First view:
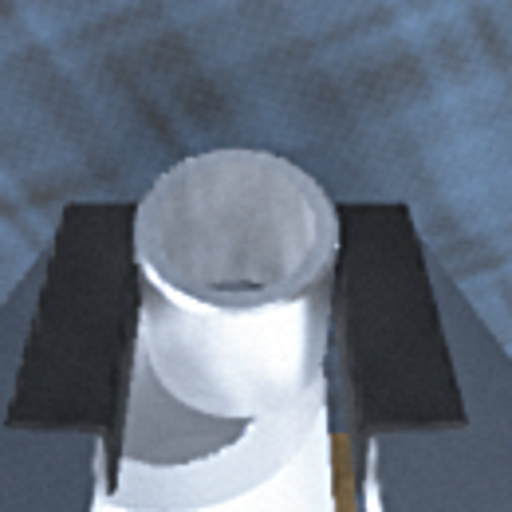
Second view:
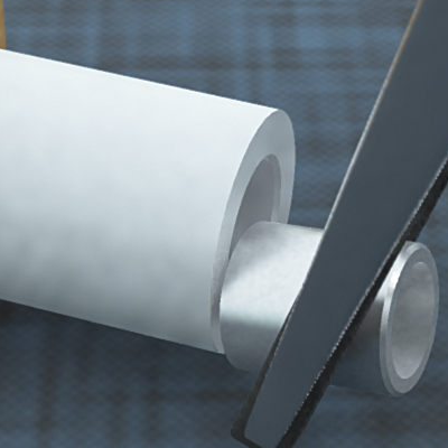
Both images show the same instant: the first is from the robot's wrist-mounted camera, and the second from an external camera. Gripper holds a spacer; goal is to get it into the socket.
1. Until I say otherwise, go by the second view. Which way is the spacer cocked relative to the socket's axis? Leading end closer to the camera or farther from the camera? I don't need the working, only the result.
Farther
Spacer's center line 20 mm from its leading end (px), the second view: [410, 319]
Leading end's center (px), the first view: [236, 337]
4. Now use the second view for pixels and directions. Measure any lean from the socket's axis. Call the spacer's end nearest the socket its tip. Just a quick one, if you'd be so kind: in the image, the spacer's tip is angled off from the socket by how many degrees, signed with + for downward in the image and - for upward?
+4°
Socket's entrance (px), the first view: [171, 386]
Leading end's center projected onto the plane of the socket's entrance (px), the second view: [235, 290]
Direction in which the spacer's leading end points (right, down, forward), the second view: [-0.93, -0.10, 0.36]
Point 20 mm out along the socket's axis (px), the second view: [413, 268]
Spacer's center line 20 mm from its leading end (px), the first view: [236, 228]
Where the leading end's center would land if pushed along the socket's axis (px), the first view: [238, 352]
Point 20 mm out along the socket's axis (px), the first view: [142, 252]
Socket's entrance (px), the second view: [254, 231]
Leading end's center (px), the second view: [254, 295]
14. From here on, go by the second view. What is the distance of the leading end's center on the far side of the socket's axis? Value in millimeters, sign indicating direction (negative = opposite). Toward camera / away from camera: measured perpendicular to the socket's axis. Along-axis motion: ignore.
-2.4
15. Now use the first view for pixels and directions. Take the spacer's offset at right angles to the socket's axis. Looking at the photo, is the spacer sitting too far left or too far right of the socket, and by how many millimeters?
Too far right, 7.2 mm
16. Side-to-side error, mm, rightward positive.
7.2 mm
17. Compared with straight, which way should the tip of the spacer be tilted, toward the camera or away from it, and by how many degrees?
Toward the camera, 11°
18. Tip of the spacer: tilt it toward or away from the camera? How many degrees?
Toward, 11°
